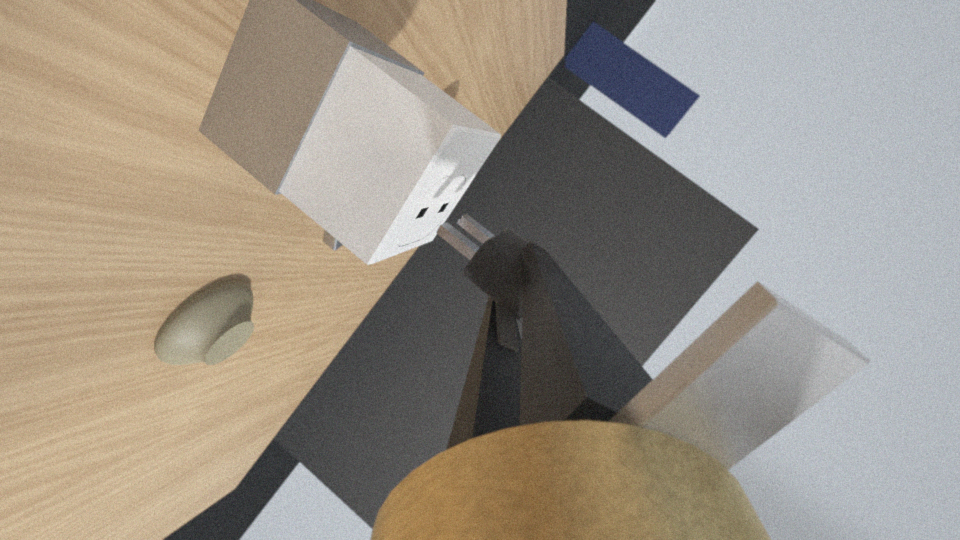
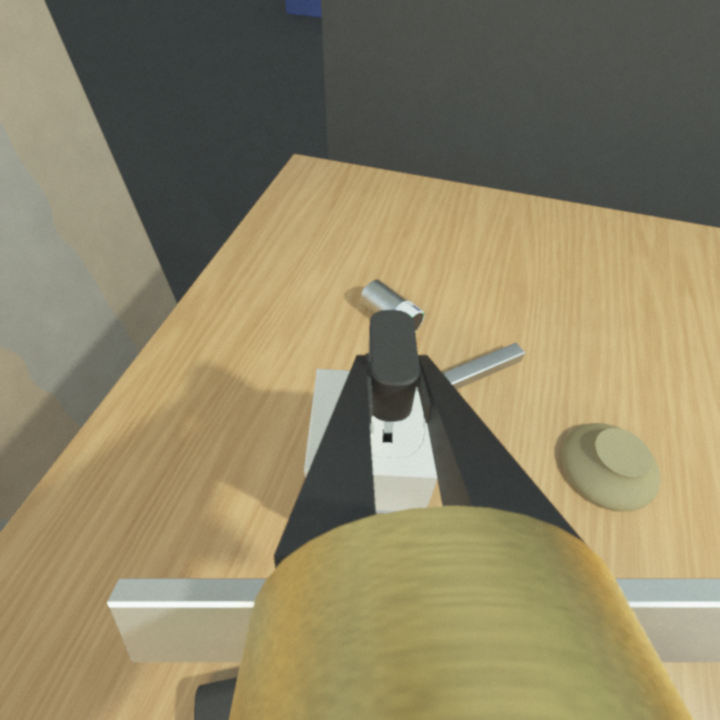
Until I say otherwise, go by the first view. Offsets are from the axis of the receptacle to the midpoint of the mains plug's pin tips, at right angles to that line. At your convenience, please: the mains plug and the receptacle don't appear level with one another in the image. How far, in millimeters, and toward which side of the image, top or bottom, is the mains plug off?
Toward the top, 0.9 mm
